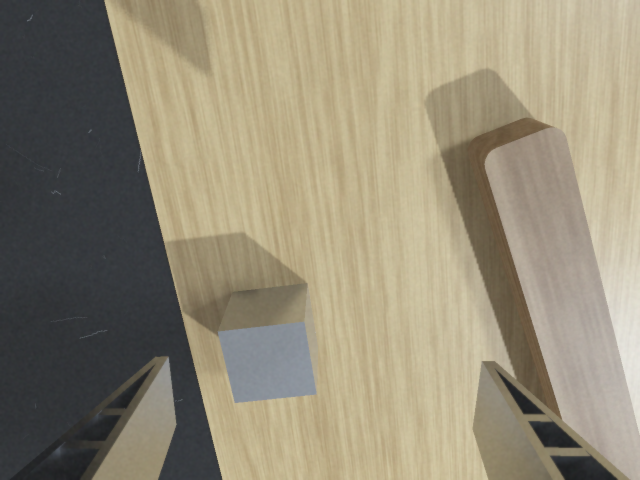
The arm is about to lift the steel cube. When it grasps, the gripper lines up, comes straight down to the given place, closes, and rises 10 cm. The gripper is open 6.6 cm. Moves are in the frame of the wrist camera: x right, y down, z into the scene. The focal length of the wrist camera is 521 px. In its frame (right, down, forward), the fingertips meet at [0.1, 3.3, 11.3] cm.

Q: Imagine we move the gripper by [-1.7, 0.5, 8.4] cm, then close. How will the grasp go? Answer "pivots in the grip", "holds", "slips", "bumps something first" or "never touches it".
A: holds
